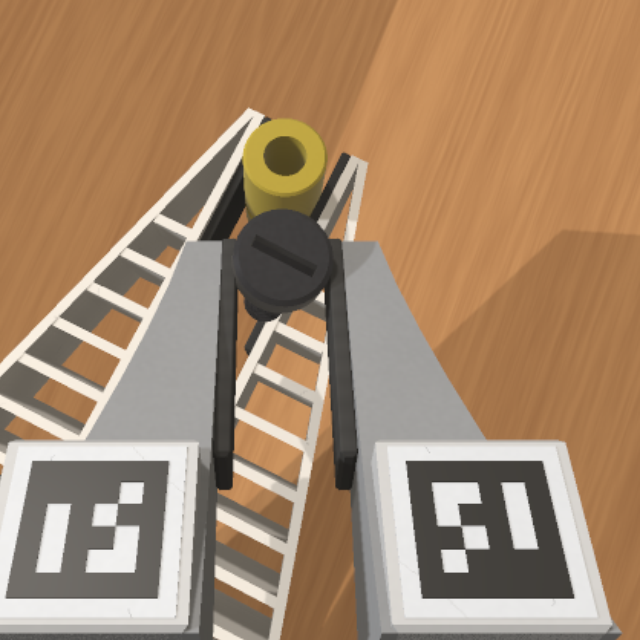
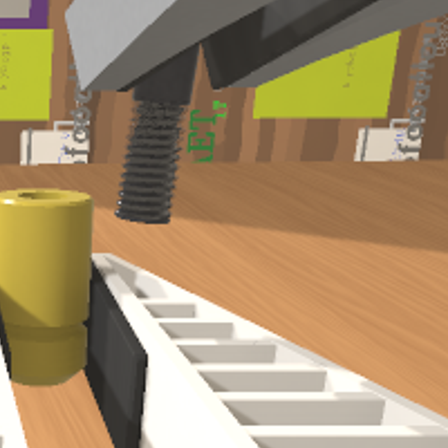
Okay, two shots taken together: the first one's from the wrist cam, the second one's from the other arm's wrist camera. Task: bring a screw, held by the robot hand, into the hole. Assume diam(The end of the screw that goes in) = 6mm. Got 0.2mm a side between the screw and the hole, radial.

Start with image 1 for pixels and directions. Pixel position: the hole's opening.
(285, 155)

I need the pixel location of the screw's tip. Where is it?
(264, 302)

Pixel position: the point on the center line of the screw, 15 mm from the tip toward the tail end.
(275, 277)

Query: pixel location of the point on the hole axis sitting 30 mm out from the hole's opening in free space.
(291, 44)

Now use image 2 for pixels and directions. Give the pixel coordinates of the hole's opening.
(43, 195)

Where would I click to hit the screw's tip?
(142, 219)

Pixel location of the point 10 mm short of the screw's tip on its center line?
(157, 122)

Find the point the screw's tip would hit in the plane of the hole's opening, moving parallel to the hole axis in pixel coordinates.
(141, 226)

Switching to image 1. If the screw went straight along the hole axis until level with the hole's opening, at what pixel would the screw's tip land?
(264, 303)

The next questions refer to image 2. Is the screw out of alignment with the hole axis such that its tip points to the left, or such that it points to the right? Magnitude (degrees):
5 degrees left

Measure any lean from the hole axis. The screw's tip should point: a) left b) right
b

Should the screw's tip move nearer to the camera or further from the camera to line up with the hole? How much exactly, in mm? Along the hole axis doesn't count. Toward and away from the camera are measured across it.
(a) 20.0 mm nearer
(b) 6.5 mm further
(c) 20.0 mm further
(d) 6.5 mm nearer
c

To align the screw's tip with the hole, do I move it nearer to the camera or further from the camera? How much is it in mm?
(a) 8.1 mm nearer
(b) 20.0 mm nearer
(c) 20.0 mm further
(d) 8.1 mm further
c

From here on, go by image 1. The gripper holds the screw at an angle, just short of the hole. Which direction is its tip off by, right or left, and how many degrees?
Left, 5 degrees

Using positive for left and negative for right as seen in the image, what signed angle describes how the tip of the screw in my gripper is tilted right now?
5°

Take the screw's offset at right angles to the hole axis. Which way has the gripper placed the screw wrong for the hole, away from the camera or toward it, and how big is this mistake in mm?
Toward the camera, 22.8 mm.

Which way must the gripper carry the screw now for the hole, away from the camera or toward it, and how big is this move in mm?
Away from the camera, 22.8 mm.
